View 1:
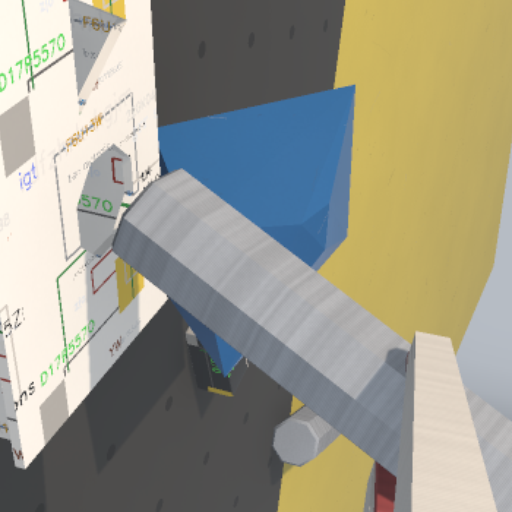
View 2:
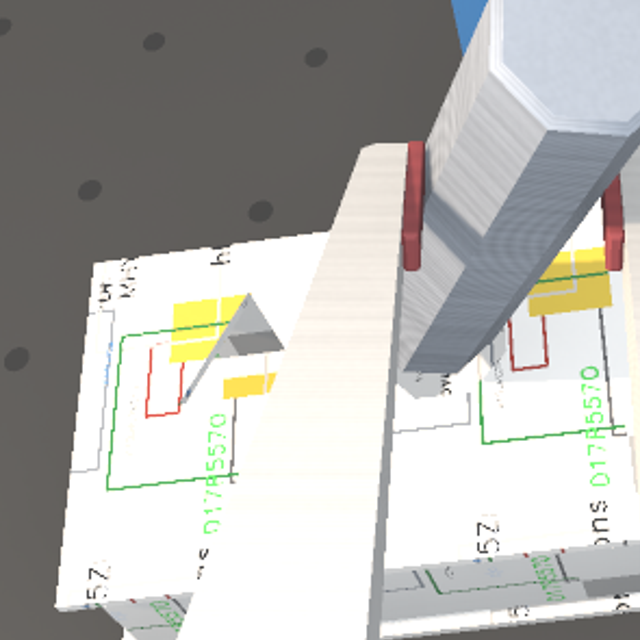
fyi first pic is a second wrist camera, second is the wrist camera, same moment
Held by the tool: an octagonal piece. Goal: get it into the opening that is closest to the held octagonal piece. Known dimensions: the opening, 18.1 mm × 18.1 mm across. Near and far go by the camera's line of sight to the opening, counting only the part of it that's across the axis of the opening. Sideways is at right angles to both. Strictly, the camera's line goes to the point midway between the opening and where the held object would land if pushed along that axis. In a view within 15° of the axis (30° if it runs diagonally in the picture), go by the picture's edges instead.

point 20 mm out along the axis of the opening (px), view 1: [217, 226]
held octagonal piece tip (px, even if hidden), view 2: [430, 310]
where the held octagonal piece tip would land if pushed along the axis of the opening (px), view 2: [441, 336]
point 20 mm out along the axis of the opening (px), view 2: [411, 264]
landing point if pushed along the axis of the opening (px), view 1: [106, 202]
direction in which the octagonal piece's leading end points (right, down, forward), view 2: [-0.20, 0.44, 0.87]
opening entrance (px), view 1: [106, 201]
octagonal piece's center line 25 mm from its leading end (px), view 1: [263, 302]
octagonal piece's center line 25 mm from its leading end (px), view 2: [462, 254]
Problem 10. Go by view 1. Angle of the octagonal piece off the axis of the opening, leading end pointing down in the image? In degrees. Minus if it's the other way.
-24
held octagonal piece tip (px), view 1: [148, 212]
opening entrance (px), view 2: [440, 335]
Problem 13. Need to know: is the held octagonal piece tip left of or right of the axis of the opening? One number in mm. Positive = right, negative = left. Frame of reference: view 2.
0.0
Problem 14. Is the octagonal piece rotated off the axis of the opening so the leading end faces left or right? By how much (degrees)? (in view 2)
14° left
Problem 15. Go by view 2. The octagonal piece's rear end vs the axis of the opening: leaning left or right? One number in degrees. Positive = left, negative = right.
-14
